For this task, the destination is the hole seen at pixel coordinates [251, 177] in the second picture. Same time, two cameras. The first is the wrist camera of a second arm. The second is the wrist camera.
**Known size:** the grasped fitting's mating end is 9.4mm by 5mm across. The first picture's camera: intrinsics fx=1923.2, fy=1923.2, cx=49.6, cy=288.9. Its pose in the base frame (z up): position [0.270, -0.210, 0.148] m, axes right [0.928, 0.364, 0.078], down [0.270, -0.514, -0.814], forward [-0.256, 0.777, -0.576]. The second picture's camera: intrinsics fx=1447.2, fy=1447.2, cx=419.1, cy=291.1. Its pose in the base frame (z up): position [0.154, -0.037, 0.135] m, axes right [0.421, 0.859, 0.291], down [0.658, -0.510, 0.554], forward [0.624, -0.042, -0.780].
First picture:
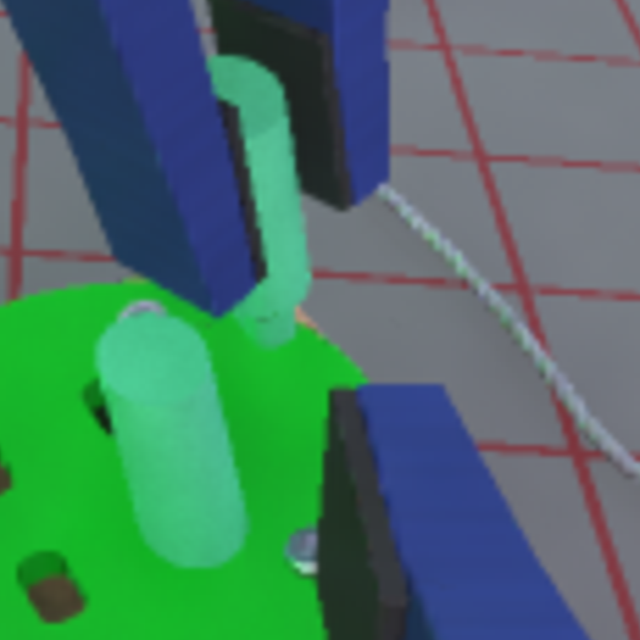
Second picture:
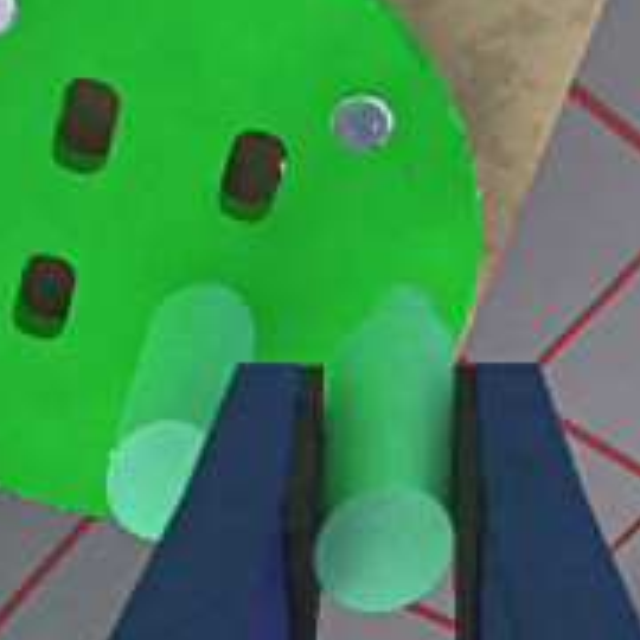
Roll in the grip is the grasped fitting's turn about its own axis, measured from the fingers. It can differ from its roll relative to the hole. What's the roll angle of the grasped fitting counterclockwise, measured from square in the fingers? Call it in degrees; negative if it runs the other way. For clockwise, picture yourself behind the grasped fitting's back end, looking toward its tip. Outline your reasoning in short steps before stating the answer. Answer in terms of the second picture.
Across its tip, its midline runs from (371, 317) to (419, 332)
Square in the fingers, that would run from (370, 324) to (420, 324)
So it's rolled about 20° clockwise
Answer: -20
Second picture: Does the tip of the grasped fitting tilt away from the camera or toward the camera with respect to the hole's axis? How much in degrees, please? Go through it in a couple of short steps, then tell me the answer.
If it were straight, the grasped fitting would be seen about 31° from end-on
It's seen about 34° from end-on
Its back end leans 34 - 31 = 3° away from the camera, so its tip points toward the camera
Answer: toward, 3°
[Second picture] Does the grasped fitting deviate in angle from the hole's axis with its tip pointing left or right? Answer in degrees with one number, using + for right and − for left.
0
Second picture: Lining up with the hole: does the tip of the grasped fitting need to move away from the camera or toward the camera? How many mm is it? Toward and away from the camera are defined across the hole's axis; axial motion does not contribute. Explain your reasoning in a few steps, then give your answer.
The second picture: tip at (395, 324), hole at (251, 177)
The first picture: tip at (262, 318), hole at (114, 405)
Let g be the gap along the axis, d the offset away from the second picture's camera, and s the offset to the right in the second picture
s ≈ 15.1 mm
In the second picture it looks 10.1 mm out along the axis: 0.43 g + 0.89 d - 0.11 s = 10.1
In the first picture it looks 4.7 mm out along the axis: 0.71 g - 0.64 d + 0.29 s = 4.7
Solving: g = 8.6 mm, d = 9.1 mm
Answer: toward, 9.1 mm
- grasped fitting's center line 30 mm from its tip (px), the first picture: (228, 101)
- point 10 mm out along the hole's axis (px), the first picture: (96, 340)
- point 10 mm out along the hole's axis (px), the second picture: (240, 224)
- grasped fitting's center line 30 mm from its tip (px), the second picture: (383, 546)
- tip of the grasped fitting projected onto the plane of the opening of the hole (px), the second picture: (396, 279)
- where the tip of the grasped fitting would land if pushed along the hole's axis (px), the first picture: (272, 375)
